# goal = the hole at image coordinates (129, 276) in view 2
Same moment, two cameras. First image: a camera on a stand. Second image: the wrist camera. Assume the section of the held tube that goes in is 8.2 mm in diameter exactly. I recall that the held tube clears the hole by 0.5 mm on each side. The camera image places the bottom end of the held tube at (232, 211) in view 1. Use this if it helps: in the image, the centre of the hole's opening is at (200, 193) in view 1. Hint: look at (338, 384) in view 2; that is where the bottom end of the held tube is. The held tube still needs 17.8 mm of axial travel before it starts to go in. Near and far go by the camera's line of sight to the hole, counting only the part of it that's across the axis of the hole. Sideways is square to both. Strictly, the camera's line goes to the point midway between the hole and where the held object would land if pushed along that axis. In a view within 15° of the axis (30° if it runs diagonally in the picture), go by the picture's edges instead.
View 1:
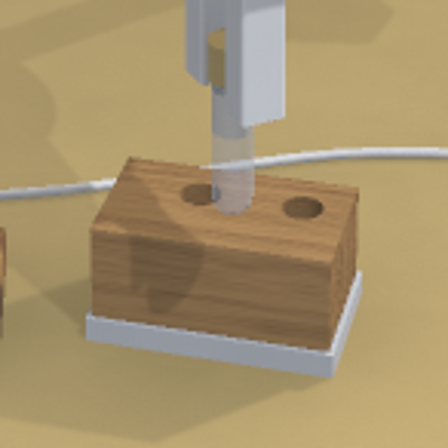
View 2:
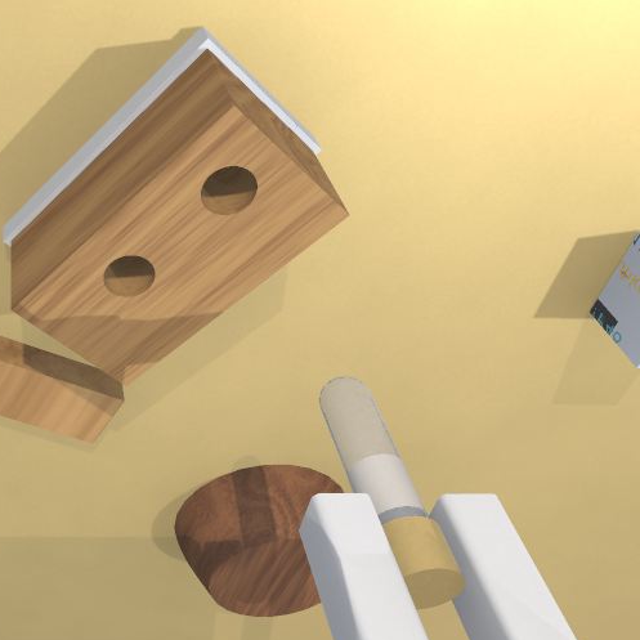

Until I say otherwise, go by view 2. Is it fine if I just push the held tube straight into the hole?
Not yet. Shift the held tube 28.3 mm left and 21.9 mm closer to the camera. Then guide it straight in.

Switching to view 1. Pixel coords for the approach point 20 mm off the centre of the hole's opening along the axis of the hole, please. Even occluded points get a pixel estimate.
(199, 114)

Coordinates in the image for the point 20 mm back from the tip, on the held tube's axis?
(232, 125)

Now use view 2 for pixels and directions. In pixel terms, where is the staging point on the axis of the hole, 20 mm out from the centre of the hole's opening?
(142, 351)

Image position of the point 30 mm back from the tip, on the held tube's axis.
(401, 530)

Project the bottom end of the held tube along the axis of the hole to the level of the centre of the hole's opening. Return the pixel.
(309, 317)

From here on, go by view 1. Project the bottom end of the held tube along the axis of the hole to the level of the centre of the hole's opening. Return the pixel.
(232, 285)

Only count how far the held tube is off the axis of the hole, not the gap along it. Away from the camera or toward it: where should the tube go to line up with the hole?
Away from it

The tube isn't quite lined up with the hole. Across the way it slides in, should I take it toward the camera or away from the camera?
away
